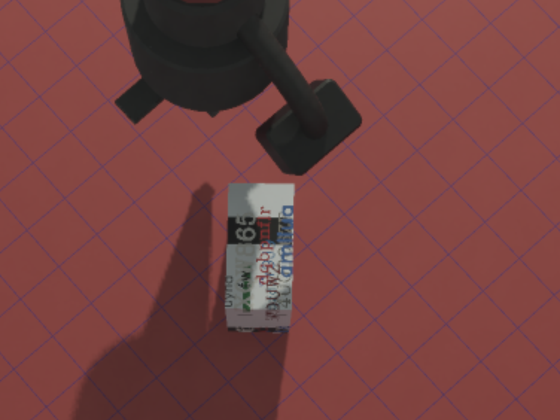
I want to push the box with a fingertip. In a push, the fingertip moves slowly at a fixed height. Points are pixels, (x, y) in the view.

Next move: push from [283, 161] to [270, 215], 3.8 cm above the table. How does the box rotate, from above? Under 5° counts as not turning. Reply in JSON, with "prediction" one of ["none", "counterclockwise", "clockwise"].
{"prediction": "none"}
